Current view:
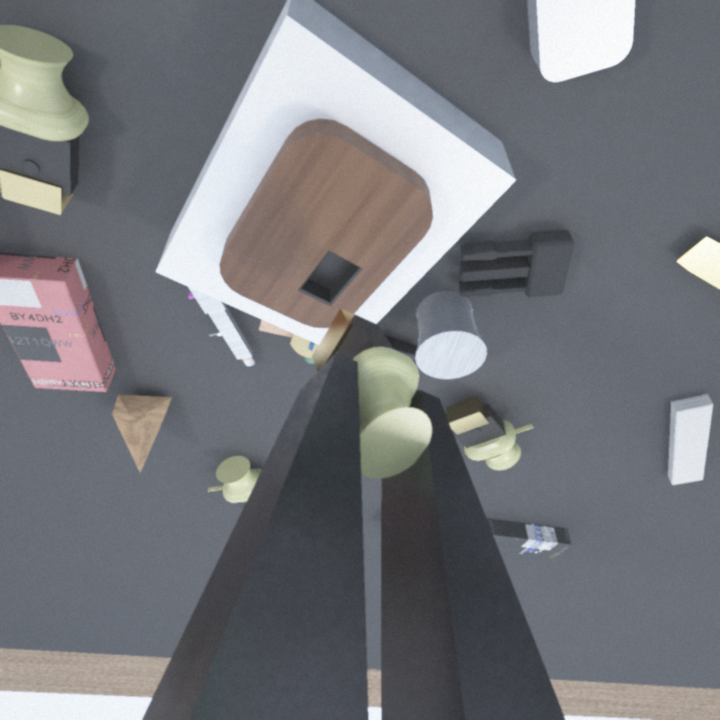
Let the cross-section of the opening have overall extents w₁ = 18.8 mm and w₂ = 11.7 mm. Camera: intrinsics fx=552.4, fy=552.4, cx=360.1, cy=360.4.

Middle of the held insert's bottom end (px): x=340, y=337
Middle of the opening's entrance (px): x=329, y=279
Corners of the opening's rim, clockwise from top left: x=329, y=252, x=359, y=269, x=329, y=304, x=300, y=290
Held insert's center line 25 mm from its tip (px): x=362, y=381
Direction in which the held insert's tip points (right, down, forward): [-0.27, -0.51, 0.82]
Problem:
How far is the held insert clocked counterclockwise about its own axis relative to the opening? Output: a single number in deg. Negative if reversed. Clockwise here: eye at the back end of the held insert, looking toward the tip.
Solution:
0
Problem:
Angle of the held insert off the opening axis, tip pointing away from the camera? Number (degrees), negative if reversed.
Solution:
17
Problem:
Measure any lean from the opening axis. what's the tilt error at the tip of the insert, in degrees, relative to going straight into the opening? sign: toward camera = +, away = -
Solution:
-17°
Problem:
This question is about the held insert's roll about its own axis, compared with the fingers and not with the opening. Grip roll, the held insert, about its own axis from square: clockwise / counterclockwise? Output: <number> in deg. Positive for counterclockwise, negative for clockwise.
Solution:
1
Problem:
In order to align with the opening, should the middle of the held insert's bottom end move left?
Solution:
Yes
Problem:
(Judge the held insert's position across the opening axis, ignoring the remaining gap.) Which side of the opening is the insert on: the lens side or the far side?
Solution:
the far side
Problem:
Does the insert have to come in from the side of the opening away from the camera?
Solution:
Yes
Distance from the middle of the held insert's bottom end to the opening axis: 4.6 mm
